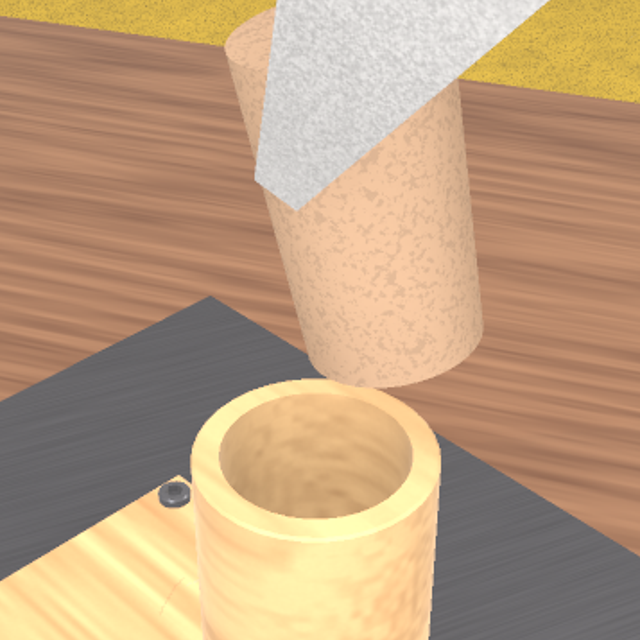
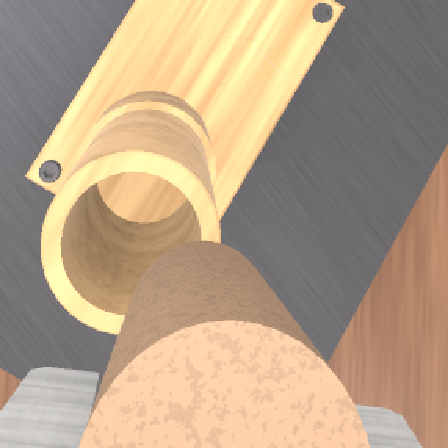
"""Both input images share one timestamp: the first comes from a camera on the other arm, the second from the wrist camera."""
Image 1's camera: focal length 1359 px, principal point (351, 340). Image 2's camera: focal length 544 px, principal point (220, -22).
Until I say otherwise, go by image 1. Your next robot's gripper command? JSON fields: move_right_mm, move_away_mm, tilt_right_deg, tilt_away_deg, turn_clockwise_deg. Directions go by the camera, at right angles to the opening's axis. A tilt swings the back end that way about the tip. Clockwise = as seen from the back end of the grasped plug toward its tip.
{"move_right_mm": -10.0, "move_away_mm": -10.2, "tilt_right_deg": 11, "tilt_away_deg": -3, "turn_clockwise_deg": 0}
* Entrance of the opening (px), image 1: (316, 452)
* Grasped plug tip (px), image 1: (395, 336)
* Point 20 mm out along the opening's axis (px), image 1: (316, 326)
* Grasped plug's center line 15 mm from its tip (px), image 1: (376, 237)
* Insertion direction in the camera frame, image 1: [-0.02, 0.81, 0.58]
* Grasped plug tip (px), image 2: (200, 319)
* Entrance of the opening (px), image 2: (131, 242)
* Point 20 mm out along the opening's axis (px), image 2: (120, 301)
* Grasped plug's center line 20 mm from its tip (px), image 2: (208, 374)
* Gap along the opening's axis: 11.6 mm
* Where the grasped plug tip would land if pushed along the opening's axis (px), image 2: (198, 283)
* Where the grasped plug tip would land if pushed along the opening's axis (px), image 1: (392, 405)
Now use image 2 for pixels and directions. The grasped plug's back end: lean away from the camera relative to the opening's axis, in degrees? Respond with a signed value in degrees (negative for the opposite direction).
-11
